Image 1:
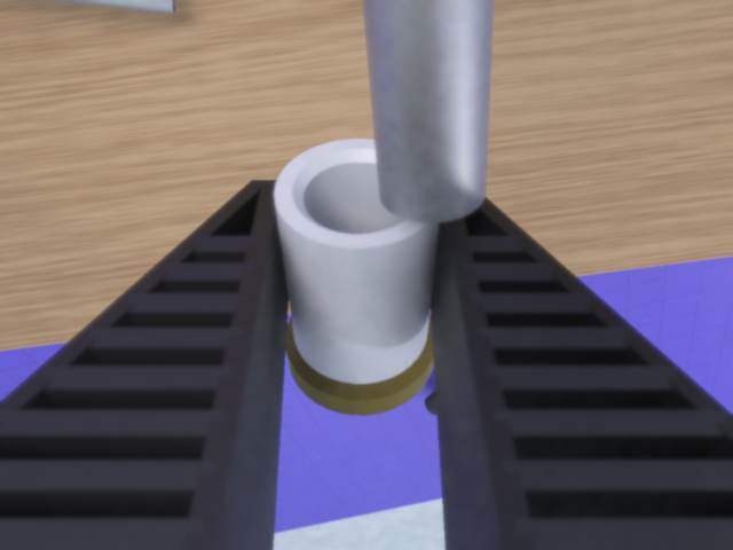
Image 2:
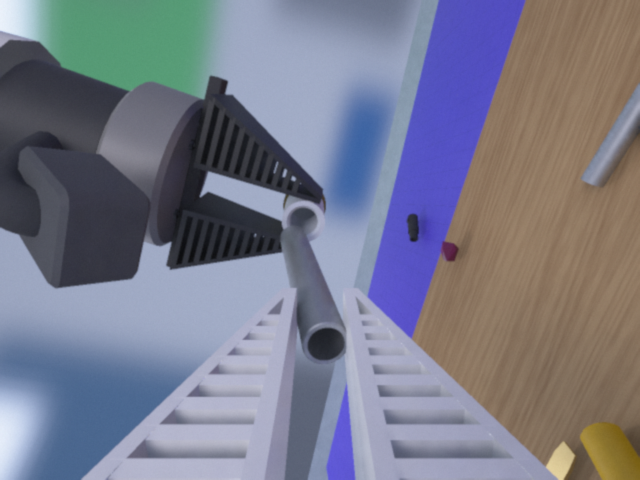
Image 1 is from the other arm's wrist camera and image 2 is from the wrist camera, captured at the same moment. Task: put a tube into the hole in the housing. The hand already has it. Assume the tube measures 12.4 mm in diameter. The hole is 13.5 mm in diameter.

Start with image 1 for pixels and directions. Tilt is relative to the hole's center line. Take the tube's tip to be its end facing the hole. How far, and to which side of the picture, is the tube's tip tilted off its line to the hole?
5° to the right
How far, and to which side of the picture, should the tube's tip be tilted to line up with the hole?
5° to the left
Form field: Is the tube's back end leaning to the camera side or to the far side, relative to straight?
The back end leans 6° to the far side.
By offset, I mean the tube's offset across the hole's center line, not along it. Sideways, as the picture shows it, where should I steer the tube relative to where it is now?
Further left
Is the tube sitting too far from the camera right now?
No
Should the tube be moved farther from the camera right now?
Yes
